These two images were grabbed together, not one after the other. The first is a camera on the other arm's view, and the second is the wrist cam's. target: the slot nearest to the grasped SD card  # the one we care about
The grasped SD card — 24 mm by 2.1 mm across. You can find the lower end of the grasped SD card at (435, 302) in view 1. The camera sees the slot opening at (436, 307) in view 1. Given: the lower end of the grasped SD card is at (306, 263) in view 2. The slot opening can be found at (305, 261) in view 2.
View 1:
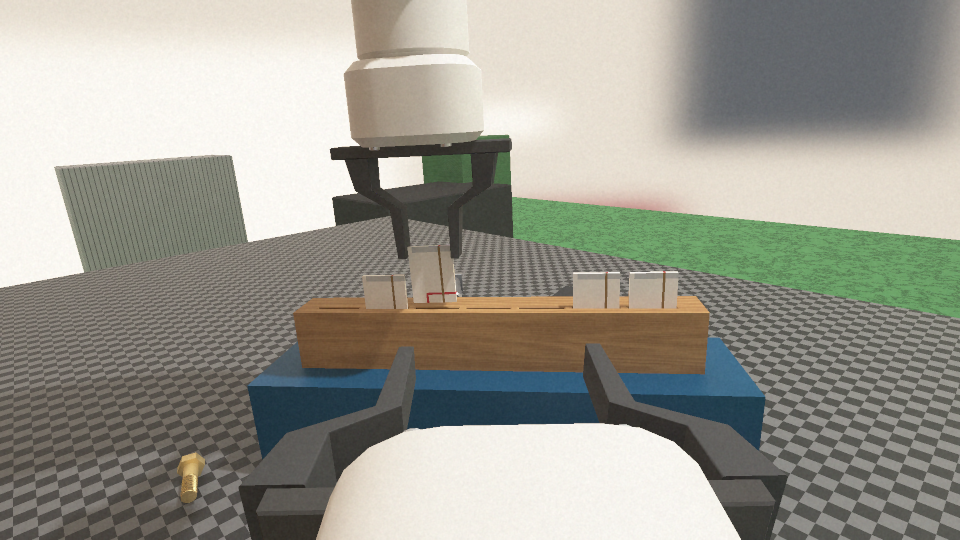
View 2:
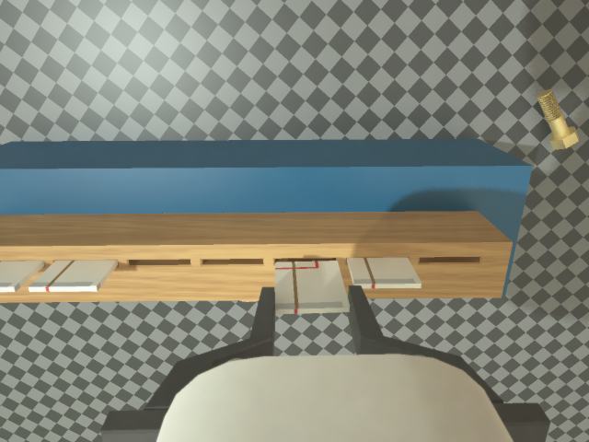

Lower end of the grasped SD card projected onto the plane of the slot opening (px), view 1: (435, 308)
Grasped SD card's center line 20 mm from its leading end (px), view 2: (310, 290)
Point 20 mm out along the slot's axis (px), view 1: (434, 273)
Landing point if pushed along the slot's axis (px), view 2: (306, 259)
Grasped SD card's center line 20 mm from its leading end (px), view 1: (431, 267)
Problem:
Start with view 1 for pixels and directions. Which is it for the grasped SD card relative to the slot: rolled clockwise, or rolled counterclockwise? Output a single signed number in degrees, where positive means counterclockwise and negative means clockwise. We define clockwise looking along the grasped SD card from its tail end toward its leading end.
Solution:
0
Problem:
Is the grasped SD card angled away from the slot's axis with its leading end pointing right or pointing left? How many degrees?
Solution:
1° right
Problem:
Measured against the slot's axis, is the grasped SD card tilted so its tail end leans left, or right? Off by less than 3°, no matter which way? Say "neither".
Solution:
neither
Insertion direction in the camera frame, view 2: [-0.01, -0.38, 0.93]
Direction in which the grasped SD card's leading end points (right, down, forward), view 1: [0.07, 0.96, 0.27]
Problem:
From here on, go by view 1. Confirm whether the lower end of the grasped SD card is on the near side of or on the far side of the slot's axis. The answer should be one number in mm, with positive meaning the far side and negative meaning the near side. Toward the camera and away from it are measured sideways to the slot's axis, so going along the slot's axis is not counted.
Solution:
-1.0
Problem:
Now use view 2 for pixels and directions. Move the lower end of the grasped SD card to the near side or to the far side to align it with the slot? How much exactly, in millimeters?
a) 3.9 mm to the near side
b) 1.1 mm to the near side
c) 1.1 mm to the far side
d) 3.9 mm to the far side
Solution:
c
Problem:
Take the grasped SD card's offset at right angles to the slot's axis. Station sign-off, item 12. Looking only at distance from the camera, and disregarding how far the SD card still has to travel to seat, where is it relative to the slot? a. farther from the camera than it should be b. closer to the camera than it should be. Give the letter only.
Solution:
b
